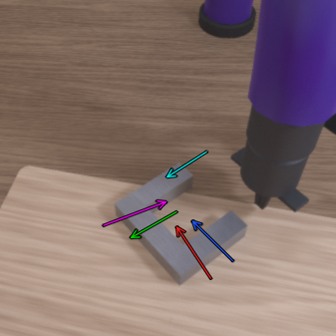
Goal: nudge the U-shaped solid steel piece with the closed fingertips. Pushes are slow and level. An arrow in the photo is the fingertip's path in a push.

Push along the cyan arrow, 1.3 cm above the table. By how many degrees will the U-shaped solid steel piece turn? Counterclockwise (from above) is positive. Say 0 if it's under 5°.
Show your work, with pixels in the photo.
The push goes from [206, 151] to [167, 176].
In the photo, it goes mostly left.
The center of mass is at [173, 224].
The push's line passes above the center of mass.
Pushing left, above the center of mass, turns it counterclockwise.
Answer: 11
